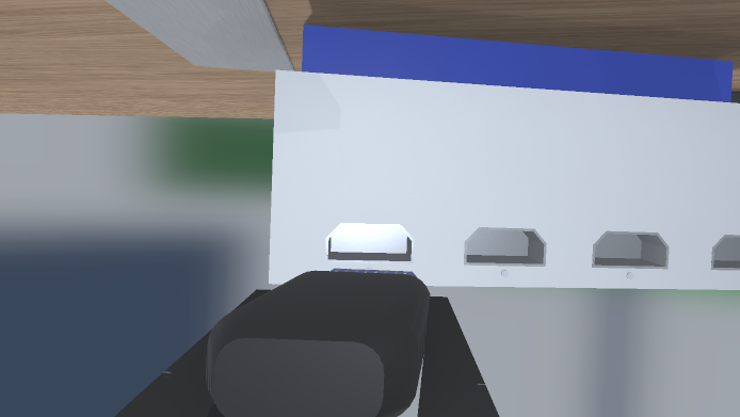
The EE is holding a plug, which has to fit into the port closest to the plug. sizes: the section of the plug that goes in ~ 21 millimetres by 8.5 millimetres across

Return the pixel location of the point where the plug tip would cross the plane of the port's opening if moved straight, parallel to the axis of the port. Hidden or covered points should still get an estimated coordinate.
[368, 258]

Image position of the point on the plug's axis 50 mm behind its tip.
[309, 370]

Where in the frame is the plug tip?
[372, 292]

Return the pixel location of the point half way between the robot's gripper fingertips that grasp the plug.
[354, 304]

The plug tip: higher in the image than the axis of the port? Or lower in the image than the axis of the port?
Lower

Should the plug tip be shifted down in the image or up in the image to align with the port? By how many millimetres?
Up, 3.8 mm

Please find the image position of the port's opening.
[370, 243]

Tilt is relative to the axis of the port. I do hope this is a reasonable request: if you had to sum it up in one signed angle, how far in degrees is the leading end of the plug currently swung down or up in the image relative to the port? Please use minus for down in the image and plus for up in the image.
-2°

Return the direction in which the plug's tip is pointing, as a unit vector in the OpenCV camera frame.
[-0.02, -0.02, 1.00]
